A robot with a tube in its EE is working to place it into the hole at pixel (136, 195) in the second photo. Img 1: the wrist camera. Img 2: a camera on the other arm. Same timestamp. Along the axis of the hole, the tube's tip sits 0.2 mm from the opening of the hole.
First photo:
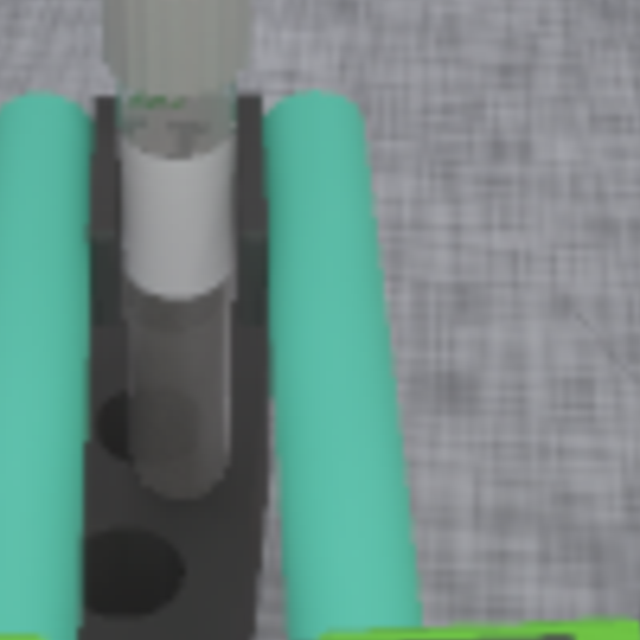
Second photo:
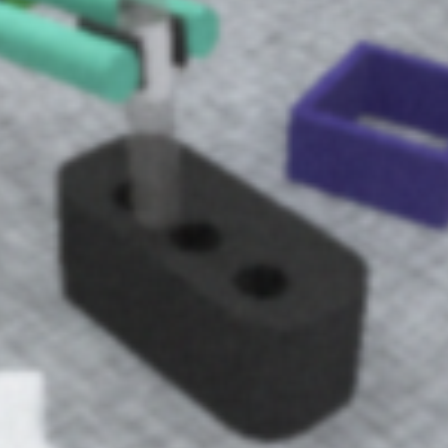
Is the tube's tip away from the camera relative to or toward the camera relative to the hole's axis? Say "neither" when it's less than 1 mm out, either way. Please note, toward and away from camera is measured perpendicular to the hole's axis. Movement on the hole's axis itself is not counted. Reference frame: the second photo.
toward
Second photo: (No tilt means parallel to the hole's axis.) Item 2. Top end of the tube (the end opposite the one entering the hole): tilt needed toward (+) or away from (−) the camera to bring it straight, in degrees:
2°
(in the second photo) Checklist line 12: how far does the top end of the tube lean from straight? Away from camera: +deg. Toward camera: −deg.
2°
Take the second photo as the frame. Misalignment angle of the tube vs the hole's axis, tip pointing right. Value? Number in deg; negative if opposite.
4
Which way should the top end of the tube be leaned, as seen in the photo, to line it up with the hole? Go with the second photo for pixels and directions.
Right
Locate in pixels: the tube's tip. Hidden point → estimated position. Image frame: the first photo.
(180, 480)
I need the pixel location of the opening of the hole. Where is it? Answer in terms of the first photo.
(124, 572)
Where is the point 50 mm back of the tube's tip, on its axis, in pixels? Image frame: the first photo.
(176, 67)
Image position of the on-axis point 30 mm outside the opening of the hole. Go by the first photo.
(110, 331)
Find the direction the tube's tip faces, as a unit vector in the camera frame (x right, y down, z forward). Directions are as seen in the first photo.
[0.00, 0.79, 0.61]
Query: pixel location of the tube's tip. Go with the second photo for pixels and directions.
(158, 226)
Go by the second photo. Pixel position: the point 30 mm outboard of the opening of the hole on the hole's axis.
(135, 64)
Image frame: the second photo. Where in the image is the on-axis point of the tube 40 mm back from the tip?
(144, 40)
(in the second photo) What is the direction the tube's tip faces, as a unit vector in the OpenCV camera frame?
[0.08, 0.84, 0.54]
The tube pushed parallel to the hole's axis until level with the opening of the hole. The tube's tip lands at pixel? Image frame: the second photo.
(158, 227)
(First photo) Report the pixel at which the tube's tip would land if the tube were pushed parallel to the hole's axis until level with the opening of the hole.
(180, 481)
